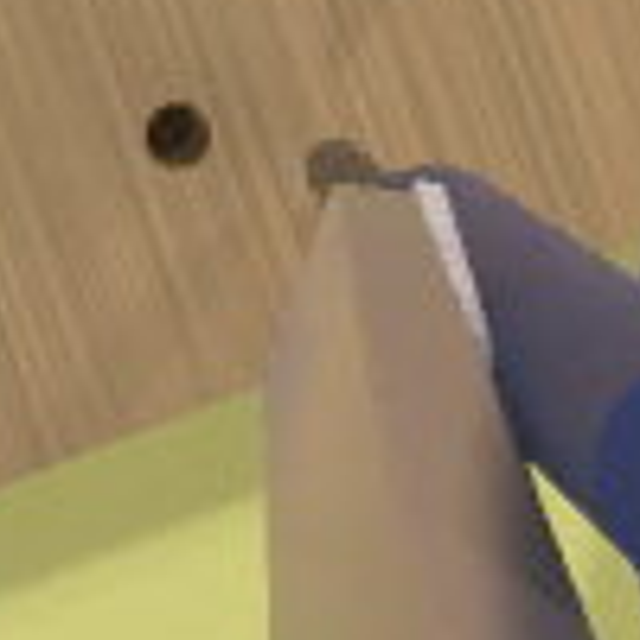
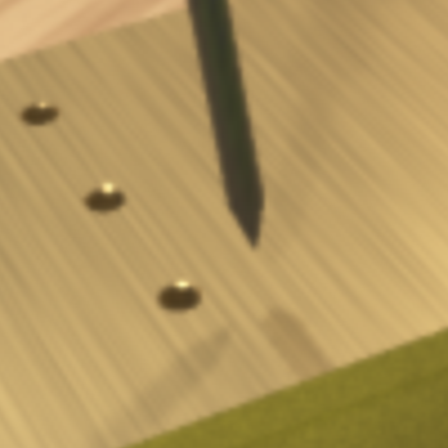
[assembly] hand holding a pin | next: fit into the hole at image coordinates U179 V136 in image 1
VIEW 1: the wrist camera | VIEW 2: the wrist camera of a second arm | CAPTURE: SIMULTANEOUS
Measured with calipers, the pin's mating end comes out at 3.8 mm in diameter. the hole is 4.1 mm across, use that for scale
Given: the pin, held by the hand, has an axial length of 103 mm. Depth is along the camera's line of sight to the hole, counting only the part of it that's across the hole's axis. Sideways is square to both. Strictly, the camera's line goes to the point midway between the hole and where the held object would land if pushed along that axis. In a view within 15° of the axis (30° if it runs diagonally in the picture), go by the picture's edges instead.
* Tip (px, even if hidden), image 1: (322, 159)
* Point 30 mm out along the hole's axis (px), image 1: (303, 212)
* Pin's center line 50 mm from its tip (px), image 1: (466, 275)
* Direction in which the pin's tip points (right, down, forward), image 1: [0.04, 0.01, 1.00]
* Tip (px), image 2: (254, 247)
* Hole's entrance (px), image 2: (179, 296)
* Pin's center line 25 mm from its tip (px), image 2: (213, 31)
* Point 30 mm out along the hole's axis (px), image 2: (165, 42)
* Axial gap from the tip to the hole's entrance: 6 mm
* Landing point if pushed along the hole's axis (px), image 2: (256, 293)
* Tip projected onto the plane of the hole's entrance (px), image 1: (298, 145)

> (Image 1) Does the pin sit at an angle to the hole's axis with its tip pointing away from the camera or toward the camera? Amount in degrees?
Away, 7°

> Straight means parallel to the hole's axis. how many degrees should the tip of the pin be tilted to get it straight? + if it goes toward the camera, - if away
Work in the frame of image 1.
+7°

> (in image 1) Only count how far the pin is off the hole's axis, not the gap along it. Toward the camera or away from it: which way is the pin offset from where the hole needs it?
Away

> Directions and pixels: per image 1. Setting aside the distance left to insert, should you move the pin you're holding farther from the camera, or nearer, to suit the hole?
Nearer

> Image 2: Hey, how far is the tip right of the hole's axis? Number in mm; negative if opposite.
8
